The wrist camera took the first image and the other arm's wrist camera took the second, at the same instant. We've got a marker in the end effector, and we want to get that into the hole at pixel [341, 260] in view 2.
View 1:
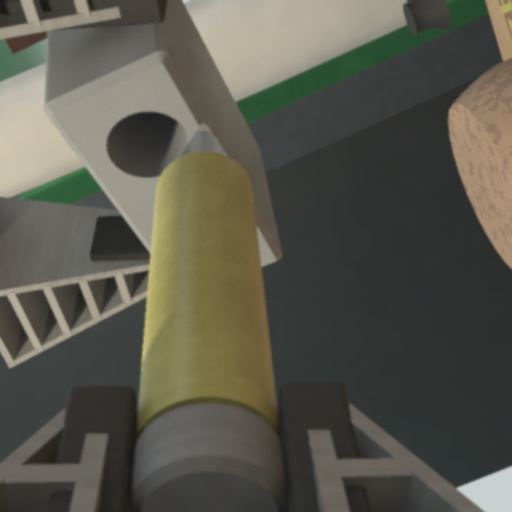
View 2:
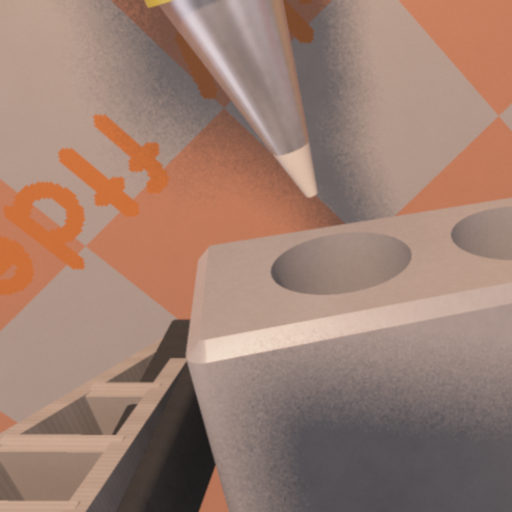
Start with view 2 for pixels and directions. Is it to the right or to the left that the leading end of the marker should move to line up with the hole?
right
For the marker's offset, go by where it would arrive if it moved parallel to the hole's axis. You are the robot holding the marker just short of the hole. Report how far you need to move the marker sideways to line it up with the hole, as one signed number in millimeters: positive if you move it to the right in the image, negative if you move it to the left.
+2.3 mm
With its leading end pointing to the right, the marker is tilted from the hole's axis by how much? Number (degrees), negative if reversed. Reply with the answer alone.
+14
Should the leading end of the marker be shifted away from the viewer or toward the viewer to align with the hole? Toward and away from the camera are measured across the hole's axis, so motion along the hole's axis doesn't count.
toward
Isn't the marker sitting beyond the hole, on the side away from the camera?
Yes
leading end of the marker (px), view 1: [203, 127]
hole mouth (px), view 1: [147, 145]
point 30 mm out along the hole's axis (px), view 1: [156, 256]
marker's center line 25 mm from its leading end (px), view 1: [204, 192]
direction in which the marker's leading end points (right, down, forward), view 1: [-0.02, -0.60, 0.80]
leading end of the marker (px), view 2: [311, 194]
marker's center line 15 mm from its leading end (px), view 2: [261, 81]
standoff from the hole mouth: 4.1 mm
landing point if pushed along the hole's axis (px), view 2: [316, 224]
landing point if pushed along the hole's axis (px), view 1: [201, 114]
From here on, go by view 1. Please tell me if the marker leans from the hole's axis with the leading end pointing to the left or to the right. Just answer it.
right
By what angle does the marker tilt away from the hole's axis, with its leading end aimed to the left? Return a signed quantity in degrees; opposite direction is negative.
-4
